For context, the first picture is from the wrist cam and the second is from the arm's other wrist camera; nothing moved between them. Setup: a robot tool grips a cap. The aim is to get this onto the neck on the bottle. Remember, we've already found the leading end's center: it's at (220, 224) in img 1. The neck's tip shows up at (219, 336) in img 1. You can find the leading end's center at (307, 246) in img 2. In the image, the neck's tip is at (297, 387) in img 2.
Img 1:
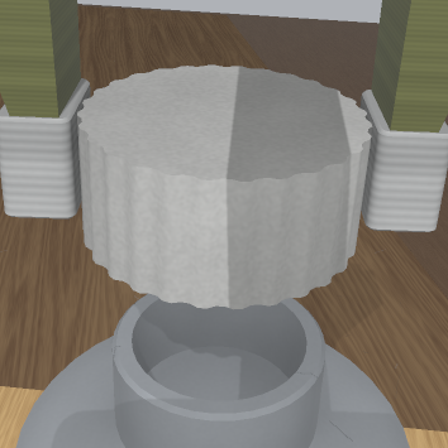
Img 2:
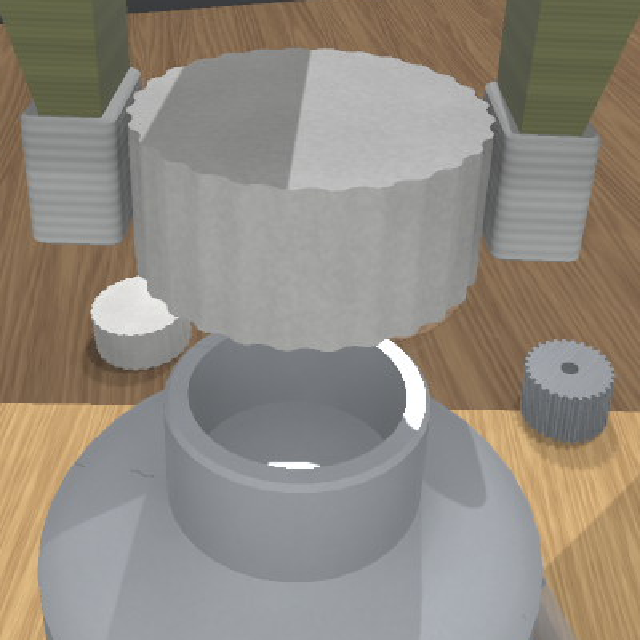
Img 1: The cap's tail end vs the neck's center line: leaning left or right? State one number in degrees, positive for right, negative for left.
0
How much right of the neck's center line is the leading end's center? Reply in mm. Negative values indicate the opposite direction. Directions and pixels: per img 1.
-0.5
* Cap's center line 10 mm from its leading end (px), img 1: (223, 167)
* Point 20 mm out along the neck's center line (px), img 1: (223, 237)
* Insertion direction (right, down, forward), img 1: [-0.04, 0.90, 0.43]
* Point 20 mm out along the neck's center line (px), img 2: (302, 262)
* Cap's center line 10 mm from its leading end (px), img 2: (309, 175)
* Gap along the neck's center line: 22.4 mm
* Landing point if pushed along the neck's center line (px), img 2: (301, 387)
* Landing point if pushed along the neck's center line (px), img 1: (216, 336)
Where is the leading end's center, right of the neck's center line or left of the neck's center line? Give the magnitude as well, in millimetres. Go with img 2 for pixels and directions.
0.5 mm right
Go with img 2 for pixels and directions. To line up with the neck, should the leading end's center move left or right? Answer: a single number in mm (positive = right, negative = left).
-0.5
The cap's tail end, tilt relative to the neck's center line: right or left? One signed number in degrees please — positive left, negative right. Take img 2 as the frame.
0
